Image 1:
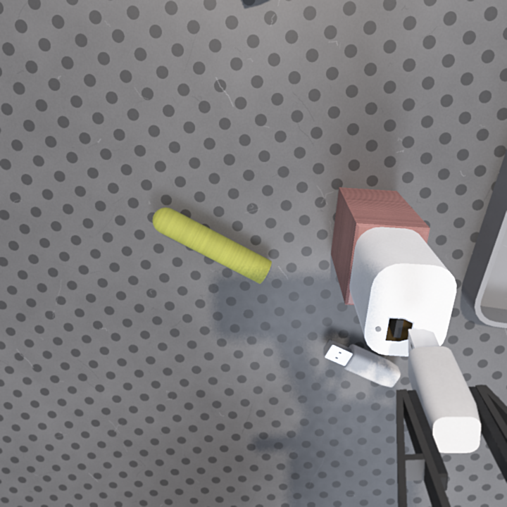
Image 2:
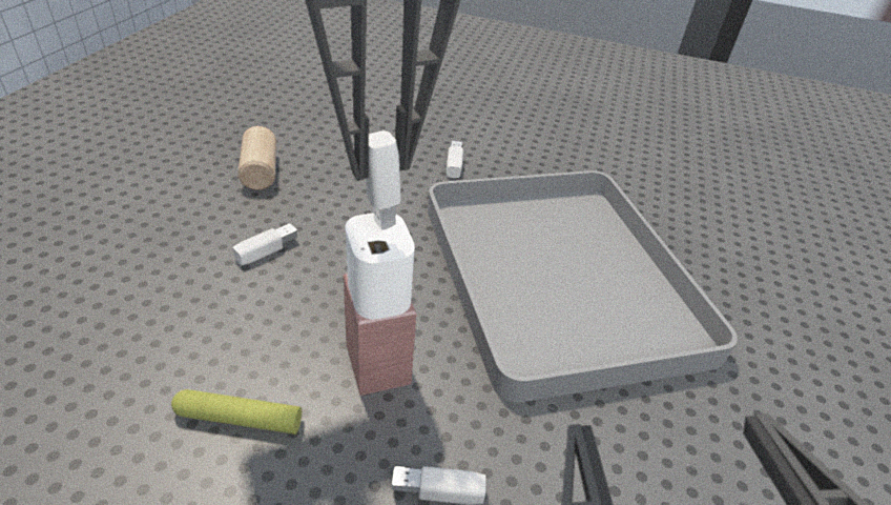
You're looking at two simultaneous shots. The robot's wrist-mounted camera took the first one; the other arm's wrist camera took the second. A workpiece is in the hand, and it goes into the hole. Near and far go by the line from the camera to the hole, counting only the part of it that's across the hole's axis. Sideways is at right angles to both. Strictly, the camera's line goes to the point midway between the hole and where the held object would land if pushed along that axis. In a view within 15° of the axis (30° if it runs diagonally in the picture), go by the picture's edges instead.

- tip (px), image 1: (420, 340)
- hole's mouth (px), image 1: (399, 330)
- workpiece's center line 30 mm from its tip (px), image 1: (445, 406)
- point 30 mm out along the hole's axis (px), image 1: (426, 390)
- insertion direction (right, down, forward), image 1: [0.04, -0.38, 0.93]
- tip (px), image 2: (385, 223)
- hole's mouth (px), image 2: (378, 246)
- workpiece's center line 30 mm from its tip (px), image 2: (381, 161)
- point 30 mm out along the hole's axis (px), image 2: (379, 187)
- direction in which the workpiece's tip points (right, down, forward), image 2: [-0.01, 0.74, 0.68]
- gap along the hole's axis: 9.7 mm
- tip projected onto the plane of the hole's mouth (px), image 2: (385, 241)
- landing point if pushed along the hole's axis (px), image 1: (412, 323)
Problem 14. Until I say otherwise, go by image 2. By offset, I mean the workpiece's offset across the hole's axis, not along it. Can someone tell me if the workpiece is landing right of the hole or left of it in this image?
It's landing right of it.
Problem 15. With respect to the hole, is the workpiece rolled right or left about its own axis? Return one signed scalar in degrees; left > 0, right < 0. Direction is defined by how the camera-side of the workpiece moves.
-9
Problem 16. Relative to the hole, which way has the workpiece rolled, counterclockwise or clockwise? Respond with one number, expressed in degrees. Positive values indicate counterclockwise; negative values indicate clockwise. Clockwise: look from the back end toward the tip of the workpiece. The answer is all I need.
9
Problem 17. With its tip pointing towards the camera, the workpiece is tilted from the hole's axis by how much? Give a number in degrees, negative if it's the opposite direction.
-1
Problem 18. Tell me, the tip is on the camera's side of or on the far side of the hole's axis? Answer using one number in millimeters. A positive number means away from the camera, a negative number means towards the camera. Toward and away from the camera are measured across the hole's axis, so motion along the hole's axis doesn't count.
3.5
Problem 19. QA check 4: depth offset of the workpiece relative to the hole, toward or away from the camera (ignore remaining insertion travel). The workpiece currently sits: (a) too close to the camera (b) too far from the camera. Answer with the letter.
b
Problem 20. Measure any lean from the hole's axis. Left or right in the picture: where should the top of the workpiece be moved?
Right
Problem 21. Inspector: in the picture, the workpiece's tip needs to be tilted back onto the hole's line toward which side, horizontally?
Left
